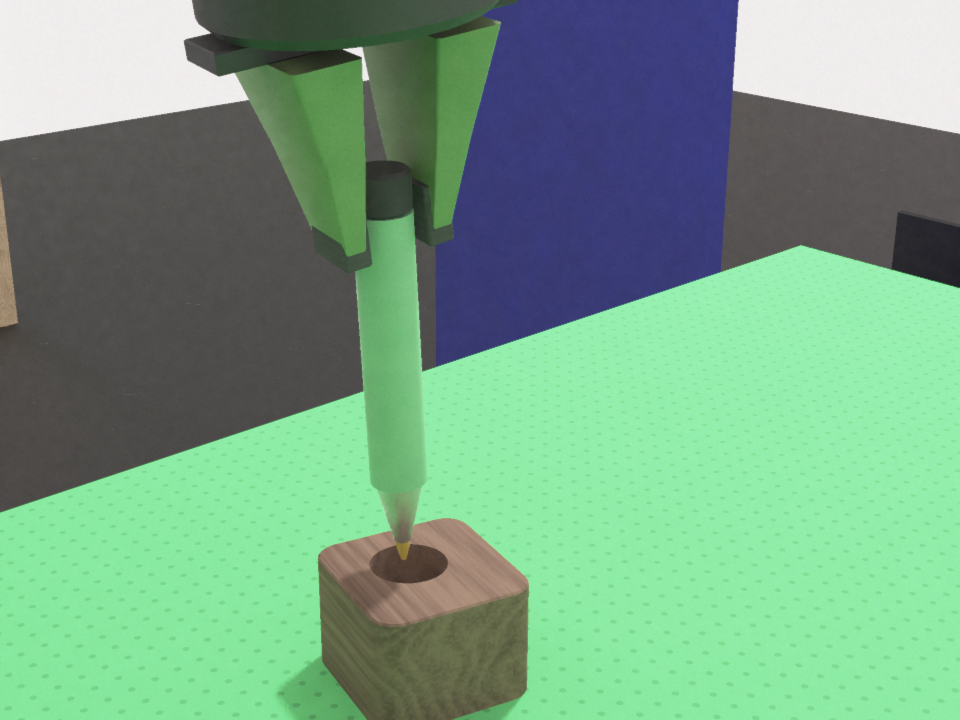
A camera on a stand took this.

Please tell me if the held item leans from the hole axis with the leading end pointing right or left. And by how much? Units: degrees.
right, 2.2 degrees
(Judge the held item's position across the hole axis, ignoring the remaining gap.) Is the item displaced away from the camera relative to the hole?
Yes
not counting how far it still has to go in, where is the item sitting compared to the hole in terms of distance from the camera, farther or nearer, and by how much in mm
farther, 3 mm
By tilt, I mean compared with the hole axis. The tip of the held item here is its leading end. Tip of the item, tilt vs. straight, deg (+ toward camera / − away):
-1.6°
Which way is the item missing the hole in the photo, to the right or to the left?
It's missing it to the left.
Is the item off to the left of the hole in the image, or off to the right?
It's off to the left.
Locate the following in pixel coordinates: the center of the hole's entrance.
(408, 563)
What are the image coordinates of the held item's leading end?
(403, 558)
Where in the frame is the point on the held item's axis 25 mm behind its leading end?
(399, 487)
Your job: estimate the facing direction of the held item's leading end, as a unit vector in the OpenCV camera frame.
[0.03, 0.92, 0.40]
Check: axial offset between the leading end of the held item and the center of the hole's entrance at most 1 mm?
yes
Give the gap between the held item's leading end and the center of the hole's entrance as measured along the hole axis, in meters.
0.000 m
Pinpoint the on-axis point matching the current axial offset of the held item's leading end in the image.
(408, 562)
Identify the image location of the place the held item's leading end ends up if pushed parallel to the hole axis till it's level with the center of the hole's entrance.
(403, 558)
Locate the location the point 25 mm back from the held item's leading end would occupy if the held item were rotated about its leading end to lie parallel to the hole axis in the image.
(402, 486)
